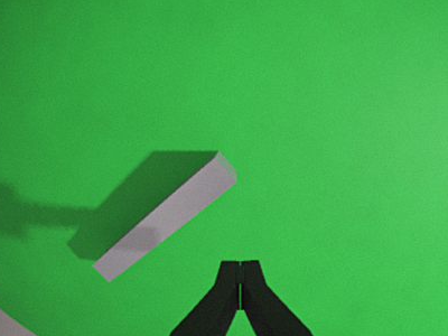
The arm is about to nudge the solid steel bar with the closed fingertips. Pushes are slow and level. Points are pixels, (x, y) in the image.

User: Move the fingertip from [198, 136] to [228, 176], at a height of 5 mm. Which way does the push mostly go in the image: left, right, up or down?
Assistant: down

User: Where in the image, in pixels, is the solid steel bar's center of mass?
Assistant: [156, 223]

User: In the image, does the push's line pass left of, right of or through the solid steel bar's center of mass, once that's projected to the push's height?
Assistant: Right of it

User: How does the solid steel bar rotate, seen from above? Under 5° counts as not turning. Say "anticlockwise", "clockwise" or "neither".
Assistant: clockwise
